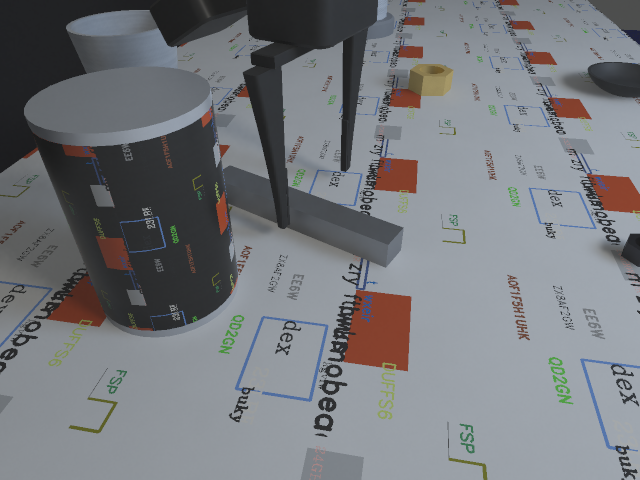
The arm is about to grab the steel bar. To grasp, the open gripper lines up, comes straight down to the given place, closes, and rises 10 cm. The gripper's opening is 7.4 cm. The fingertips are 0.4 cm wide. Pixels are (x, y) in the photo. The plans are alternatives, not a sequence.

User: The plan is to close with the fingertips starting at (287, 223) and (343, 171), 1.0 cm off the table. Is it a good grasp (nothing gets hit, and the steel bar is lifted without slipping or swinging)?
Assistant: Yes.

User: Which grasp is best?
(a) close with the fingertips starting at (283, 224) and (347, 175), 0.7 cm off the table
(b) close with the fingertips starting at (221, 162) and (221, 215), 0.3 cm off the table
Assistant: (a)

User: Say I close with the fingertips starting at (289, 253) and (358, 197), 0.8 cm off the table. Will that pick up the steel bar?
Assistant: Yes.
